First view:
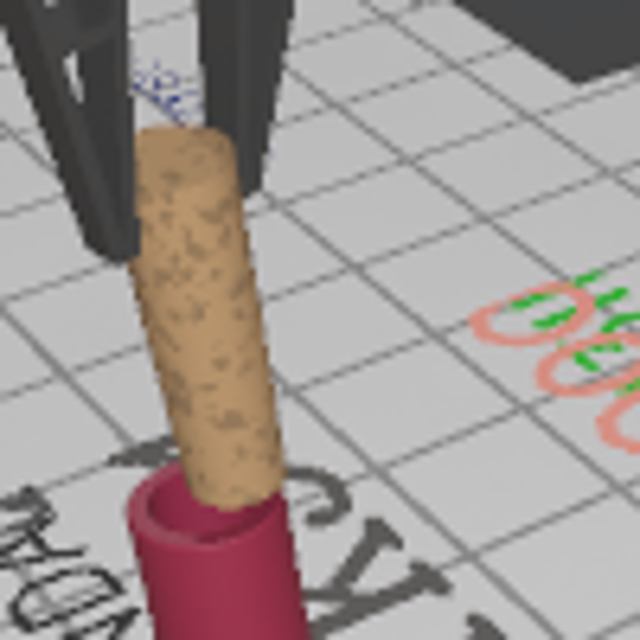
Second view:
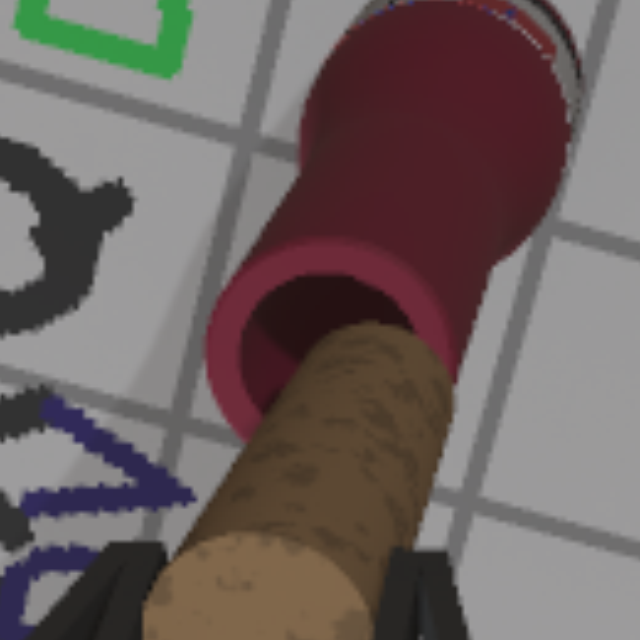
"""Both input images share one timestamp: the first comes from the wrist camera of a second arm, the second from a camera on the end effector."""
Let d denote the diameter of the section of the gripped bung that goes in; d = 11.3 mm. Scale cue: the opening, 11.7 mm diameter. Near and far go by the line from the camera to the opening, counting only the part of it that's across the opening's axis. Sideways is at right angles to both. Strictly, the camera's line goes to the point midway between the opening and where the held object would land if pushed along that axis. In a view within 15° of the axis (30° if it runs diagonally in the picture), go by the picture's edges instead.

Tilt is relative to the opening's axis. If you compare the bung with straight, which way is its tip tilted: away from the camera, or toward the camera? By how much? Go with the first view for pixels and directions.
Away from the camera, 2 degrees
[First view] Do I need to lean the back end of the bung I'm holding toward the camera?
No.
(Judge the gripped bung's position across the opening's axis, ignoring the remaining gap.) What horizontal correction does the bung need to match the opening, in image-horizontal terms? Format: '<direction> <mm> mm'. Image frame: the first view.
left 3.6 mm
